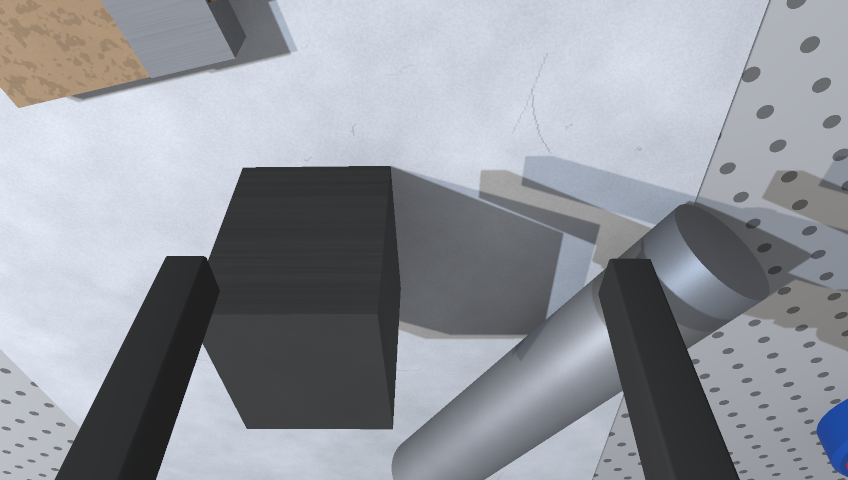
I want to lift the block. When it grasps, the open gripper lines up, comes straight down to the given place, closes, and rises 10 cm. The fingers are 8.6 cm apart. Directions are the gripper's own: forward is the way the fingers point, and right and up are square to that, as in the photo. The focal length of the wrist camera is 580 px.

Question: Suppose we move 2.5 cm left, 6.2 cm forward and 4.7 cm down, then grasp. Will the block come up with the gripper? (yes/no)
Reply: yes

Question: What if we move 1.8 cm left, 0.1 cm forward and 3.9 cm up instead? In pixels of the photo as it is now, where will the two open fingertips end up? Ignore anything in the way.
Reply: (54, 125) and (546, 126)

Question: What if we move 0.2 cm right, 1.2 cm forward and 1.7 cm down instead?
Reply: (251, 281) and (586, 283)
